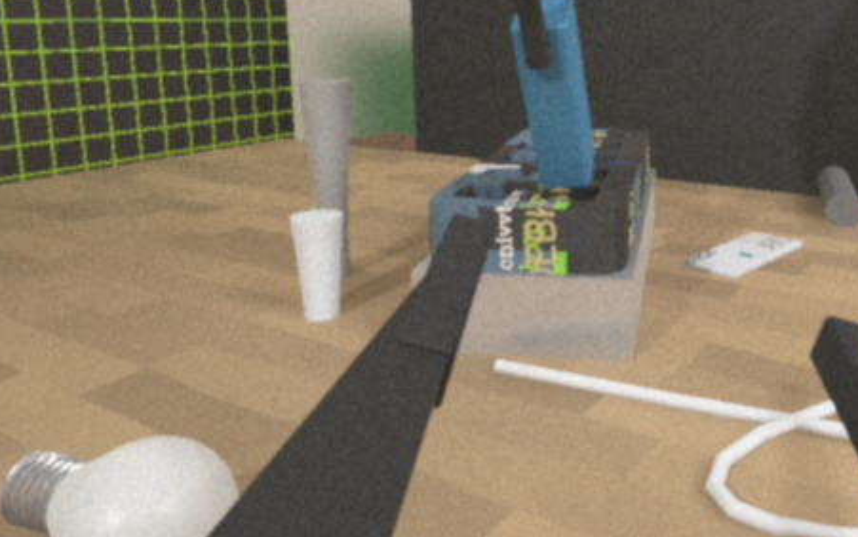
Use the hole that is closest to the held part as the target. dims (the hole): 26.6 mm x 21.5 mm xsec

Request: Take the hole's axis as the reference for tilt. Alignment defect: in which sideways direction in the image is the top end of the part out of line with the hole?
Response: Left
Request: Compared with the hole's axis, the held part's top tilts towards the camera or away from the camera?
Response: Towards
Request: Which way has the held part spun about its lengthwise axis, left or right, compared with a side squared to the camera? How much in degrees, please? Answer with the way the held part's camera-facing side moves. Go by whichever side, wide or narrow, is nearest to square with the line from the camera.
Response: 11° left
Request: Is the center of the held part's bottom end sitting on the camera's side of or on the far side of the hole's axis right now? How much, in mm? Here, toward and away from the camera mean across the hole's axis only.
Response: Can't tell exactly from this view: probably between 1.0 mm to the camera's side and 14.0 mm to the far side. I'd look again from closer, or from another side.
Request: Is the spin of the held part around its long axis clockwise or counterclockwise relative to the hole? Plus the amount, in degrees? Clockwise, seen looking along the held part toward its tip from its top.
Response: 1° counterclockwise
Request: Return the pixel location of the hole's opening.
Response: (570, 192)
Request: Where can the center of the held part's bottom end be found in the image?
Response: (568, 168)
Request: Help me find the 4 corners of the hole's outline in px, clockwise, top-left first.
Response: (549, 184), (600, 185), (593, 200), (538, 199)
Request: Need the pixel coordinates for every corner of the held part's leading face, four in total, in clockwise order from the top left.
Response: (549, 152), (593, 150), (589, 185), (541, 188)
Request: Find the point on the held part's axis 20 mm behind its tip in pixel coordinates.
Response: (561, 127)
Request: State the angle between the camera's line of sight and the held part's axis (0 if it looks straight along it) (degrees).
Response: 54
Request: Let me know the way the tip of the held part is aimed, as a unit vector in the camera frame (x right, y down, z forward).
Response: [0.13, 0.81, 0.58]
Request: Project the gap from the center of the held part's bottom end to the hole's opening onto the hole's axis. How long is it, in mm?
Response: 9.3 mm
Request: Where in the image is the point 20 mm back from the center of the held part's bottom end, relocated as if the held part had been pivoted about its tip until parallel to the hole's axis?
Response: (568, 119)
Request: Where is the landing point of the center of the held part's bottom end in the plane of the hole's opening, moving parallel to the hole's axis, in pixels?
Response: (568, 191)
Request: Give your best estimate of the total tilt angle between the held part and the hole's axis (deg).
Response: 27
